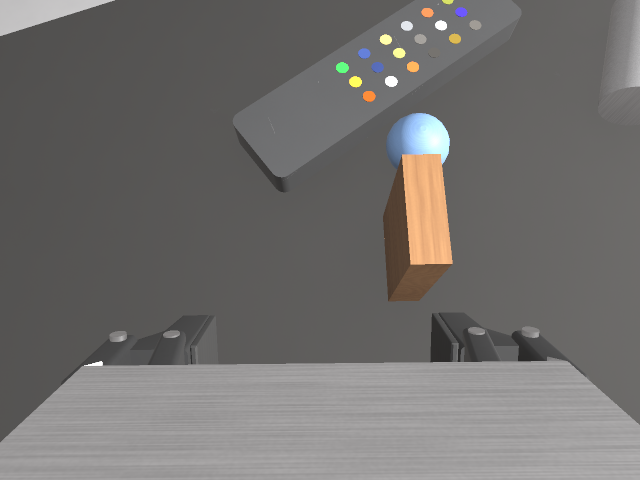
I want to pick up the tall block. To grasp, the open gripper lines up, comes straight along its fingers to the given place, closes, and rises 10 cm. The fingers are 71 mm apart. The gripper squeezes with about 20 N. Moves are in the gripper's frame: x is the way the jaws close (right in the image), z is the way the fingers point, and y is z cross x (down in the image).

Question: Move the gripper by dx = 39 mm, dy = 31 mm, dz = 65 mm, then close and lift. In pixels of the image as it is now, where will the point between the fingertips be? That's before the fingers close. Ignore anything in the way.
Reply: (406, 348)

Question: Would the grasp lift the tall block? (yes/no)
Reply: no

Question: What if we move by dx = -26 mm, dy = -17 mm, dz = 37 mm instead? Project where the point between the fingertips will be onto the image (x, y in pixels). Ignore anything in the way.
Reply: (259, 266)

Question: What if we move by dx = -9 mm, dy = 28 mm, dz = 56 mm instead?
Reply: (304, 350)
